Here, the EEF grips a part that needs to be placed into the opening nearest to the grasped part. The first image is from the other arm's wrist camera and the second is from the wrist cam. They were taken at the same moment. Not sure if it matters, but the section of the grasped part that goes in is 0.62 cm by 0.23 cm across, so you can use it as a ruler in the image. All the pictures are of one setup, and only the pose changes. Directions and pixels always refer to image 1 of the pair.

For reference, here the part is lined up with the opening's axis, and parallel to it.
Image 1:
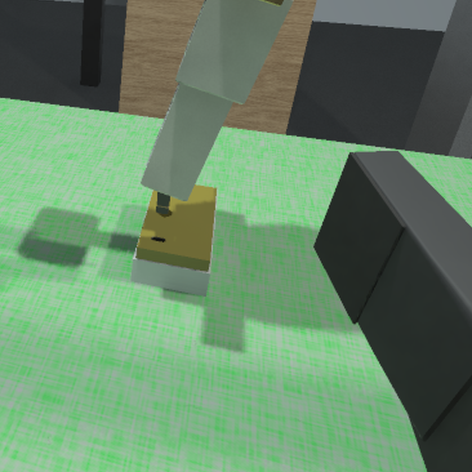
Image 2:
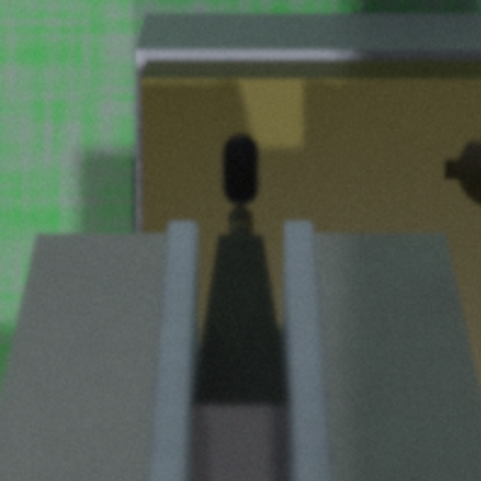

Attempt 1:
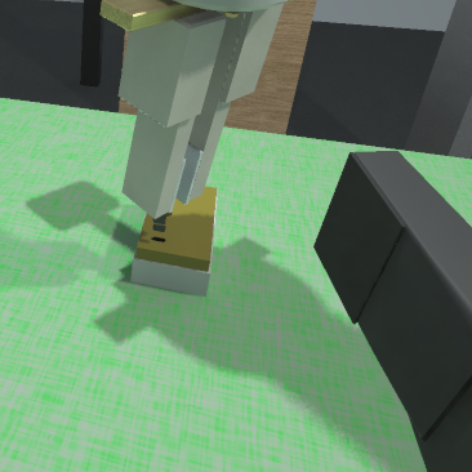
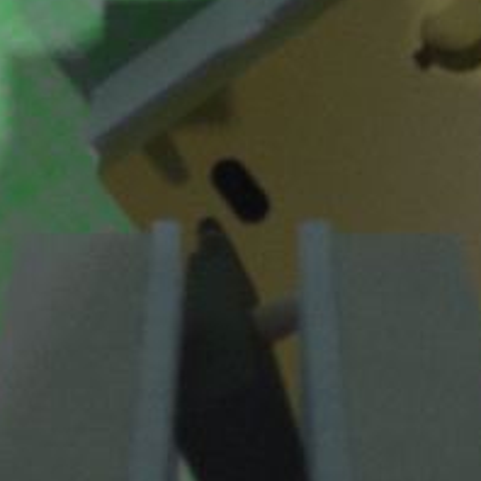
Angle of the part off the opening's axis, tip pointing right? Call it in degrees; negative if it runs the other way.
5
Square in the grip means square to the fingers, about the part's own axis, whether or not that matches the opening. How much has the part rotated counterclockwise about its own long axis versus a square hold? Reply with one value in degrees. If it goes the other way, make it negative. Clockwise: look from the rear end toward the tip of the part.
27
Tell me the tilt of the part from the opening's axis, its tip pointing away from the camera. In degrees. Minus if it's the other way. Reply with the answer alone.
-4
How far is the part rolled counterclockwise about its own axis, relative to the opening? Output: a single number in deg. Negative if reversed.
-9
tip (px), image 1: [159, 230]
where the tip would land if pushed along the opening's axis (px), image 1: [157, 242]
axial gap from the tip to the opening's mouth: 7 mm

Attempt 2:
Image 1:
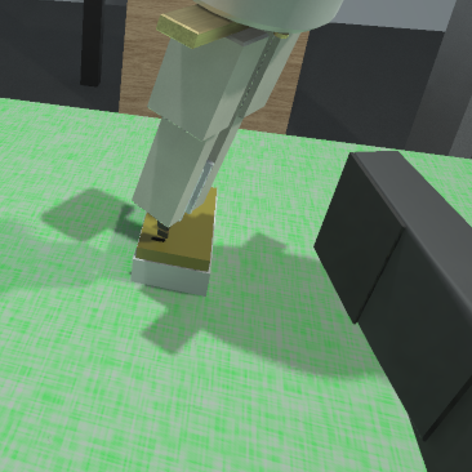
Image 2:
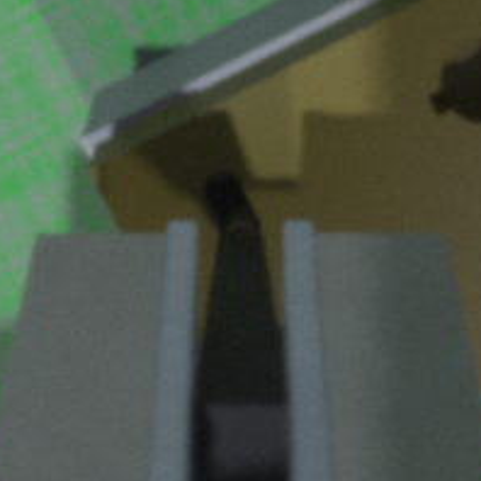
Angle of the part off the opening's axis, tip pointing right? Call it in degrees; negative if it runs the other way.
0
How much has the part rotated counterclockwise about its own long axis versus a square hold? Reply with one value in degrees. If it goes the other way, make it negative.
0
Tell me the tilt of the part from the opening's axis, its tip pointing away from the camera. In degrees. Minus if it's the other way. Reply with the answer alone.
0
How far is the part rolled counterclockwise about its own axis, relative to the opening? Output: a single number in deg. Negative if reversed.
-27
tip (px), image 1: [162, 235]
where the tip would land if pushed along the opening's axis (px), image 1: [161, 239]
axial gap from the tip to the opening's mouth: 3 mm

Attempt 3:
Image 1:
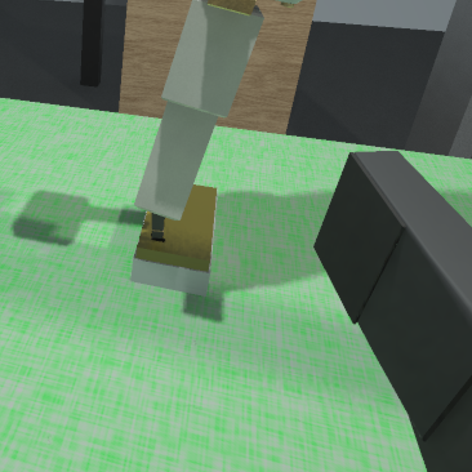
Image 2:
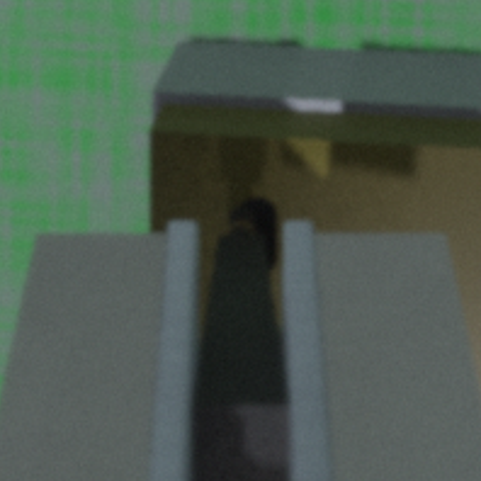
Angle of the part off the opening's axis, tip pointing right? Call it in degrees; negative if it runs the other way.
3
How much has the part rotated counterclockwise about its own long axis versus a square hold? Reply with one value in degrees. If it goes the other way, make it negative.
0
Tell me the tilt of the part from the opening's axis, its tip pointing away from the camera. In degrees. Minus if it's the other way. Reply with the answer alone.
-8
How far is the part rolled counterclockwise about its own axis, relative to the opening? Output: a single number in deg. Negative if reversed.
0
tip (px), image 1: [157, 237]
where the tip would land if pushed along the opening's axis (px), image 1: [156, 240]
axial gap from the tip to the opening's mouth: 2 mm
